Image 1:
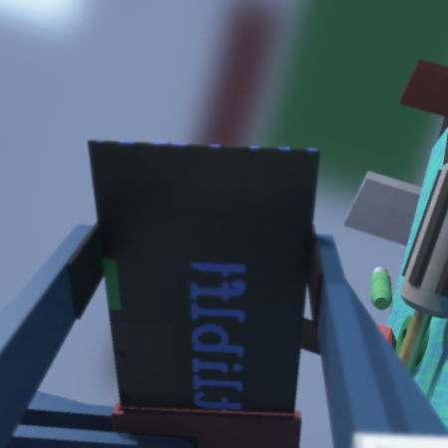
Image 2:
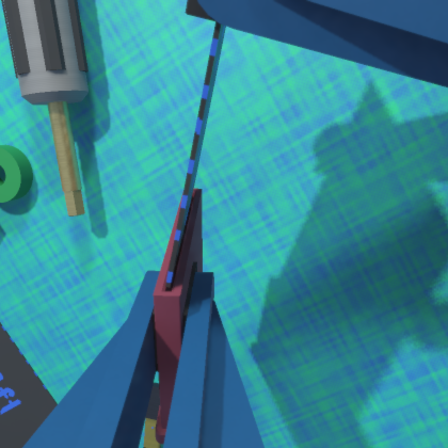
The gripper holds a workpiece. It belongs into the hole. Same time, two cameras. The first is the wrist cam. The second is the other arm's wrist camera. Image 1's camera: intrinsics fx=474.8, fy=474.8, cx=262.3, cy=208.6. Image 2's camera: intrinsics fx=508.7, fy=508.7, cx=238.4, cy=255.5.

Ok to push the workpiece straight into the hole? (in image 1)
Not yet. Swing the workpiece's tail end 11 degrees away from the viewer, pivoting on its tip. Then push it straight in.
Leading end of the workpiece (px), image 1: (207, 409)
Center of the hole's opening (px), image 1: (207, 411)
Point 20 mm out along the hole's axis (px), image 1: (209, 354)
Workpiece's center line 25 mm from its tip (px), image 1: (207, 347)
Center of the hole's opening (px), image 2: (182, 230)
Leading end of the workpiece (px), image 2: (182, 228)
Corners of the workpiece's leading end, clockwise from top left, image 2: (190, 189), (193, 189), (170, 284), (166, 283)
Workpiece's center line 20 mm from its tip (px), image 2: (197, 149)
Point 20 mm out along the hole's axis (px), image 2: (180, 150)
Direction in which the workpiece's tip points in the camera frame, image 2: [-0.22, 0.85, 0.47]
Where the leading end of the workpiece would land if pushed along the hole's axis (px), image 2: (182, 230)
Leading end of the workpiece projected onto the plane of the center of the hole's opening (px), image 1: (207, 411)
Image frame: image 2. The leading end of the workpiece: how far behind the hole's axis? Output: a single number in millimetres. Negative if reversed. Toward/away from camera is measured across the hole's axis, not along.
0
